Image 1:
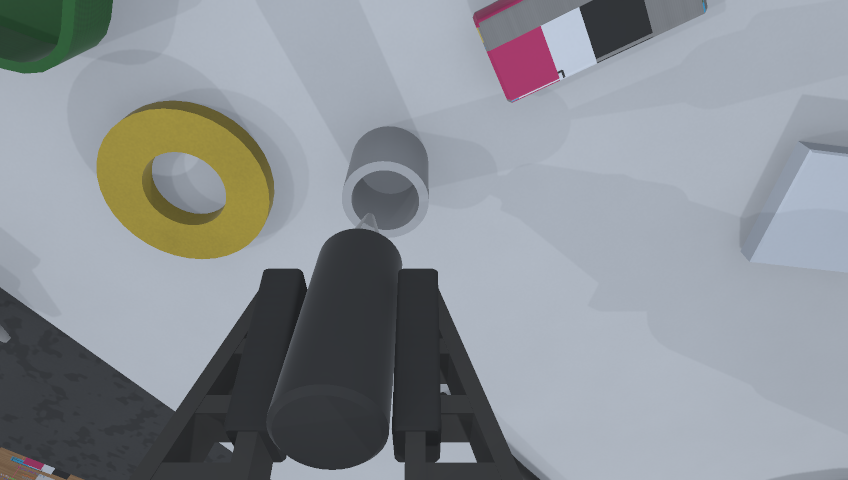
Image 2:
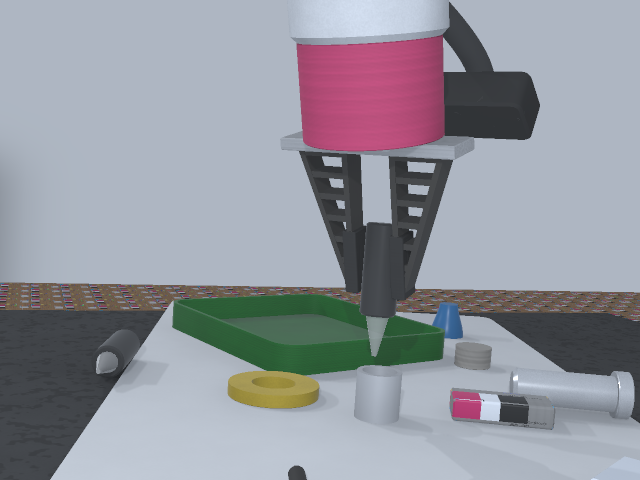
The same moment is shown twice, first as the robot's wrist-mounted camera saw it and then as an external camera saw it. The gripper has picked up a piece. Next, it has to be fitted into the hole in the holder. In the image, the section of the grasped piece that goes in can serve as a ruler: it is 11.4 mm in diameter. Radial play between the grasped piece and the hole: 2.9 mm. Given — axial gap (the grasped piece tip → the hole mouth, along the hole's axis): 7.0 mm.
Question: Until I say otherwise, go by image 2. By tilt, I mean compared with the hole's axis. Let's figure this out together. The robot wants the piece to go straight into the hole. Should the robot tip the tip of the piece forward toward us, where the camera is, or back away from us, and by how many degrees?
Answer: Back away from us, 2 degrees.

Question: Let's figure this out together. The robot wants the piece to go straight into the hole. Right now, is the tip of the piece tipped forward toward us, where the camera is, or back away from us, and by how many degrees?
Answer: Forward toward us, 2 degrees.

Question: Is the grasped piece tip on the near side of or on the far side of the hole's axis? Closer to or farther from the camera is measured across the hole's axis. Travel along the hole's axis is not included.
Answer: far side

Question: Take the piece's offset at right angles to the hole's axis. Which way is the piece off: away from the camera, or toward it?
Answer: away
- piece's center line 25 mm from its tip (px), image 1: [358, 275]
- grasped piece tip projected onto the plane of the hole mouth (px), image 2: [373, 369]
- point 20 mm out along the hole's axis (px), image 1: [380, 244]
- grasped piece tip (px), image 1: [369, 217]
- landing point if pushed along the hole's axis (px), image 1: [372, 203]
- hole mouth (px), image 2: [379, 370]
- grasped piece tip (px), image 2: [374, 355]
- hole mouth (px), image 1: [385, 201]
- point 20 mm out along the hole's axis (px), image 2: [382, 330]
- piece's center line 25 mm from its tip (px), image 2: [378, 305]
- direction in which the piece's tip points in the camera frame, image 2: [-0.08, 1.00, 0.06]

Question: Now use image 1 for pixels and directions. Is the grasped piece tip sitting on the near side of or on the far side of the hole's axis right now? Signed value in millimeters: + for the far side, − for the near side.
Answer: 1.2

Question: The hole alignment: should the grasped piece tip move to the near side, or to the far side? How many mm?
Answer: 1.2 mm to the near side

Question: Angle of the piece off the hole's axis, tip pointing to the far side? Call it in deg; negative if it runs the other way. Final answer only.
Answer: 2
